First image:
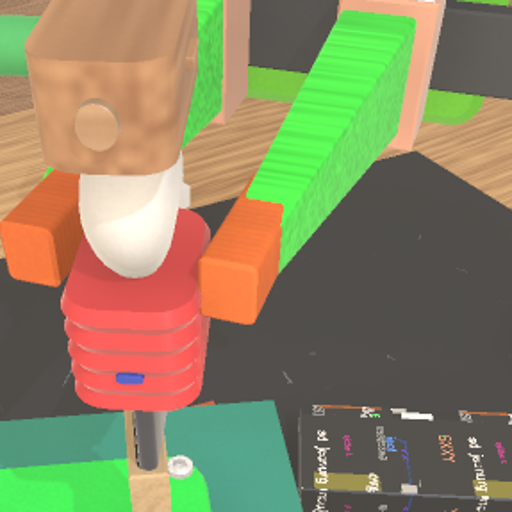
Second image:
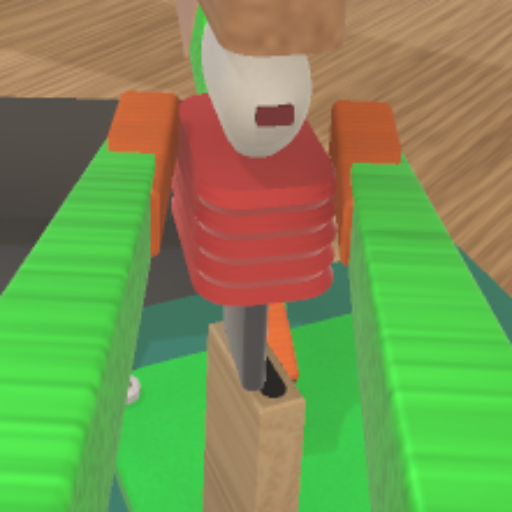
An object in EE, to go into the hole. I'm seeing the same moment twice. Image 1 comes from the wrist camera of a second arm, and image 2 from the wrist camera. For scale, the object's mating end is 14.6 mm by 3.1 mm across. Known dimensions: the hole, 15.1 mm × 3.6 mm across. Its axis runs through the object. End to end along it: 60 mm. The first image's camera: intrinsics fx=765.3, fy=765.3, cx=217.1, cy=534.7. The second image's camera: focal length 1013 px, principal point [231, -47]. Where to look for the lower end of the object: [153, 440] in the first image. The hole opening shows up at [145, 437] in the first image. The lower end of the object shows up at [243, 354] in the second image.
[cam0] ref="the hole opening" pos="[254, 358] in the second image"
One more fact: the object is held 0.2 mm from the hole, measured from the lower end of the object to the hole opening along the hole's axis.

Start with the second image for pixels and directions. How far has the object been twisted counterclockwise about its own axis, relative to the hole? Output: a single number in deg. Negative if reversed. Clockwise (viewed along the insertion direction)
-11
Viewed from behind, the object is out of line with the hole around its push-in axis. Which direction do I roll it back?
Counterclockwise
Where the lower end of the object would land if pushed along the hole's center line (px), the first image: [153, 441]
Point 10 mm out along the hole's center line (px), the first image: [140, 388]
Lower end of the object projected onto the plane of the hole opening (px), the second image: [243, 355]
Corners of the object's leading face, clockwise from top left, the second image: [222, 322], [242, 320], [265, 389], [243, 391]
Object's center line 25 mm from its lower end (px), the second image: [249, 190]
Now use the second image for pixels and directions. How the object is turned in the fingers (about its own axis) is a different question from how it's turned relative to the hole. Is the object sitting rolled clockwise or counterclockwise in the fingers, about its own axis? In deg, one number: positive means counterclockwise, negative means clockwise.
14
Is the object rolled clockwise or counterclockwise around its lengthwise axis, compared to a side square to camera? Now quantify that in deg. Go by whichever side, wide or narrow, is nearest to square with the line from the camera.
14° counterclockwise
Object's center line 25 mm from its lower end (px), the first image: [142, 306]
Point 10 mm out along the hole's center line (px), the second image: [257, 295]
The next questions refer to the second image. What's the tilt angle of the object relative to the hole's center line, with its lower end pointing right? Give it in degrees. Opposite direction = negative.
0
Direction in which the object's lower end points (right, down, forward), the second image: [-0.03, 0.95, 0.31]
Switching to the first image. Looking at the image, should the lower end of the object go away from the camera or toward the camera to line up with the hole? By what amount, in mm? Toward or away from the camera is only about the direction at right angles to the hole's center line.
1.1 mm away
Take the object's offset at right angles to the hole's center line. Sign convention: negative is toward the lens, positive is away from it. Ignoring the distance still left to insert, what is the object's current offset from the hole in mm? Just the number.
-1.1
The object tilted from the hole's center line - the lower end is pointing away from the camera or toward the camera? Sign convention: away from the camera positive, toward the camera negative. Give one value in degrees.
1
